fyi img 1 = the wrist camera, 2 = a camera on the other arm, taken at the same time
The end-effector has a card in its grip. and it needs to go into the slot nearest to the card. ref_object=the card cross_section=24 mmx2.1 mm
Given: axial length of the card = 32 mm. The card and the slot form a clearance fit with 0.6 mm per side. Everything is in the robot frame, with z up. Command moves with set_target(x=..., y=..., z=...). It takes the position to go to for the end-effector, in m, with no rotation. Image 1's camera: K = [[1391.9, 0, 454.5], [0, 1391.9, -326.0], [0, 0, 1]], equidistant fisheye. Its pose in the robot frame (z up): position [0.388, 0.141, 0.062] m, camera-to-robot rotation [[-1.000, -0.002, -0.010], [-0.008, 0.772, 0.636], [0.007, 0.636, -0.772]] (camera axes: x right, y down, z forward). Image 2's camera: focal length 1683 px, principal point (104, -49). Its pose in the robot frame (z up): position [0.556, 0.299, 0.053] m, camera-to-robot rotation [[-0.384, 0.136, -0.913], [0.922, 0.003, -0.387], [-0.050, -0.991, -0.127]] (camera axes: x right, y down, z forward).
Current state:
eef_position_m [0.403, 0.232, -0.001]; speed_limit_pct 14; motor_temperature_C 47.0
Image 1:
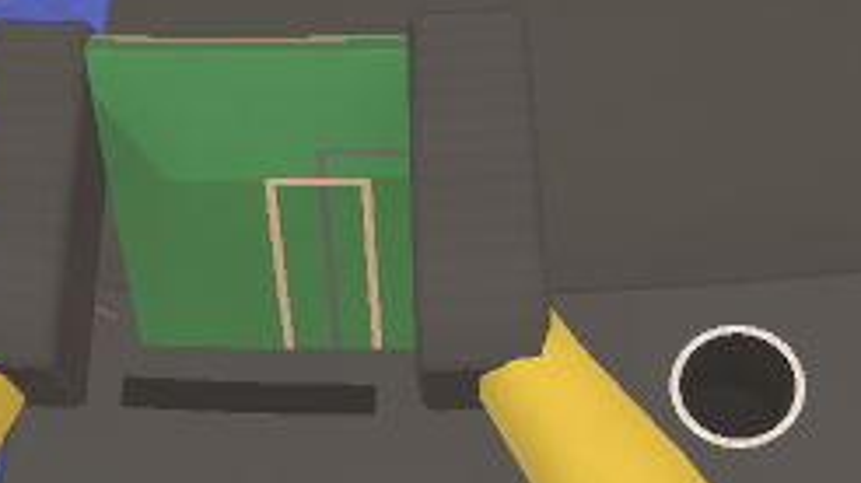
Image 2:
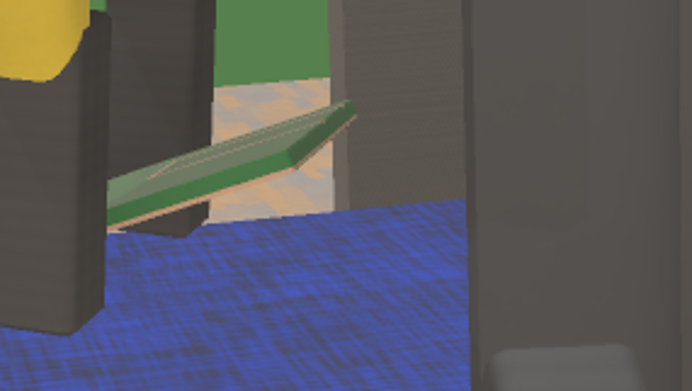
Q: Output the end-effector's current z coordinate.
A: -0.001
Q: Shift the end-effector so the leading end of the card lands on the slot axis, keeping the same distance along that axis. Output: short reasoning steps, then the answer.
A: Now at [0.403, 0.232, -0.001]
Move by [0.006, 0.000, -0.001]
x: 0.403 + 0.006 = 0.409
y: 0.232 + 0.000 = 0.232
z: -0.001 - 0.001 = -0.002
Answer: set_target(x=0.409, y=0.232, z=-0.002)
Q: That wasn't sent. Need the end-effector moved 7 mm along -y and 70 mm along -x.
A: set_target(x=0.333, y=0.225, z=-0.001)
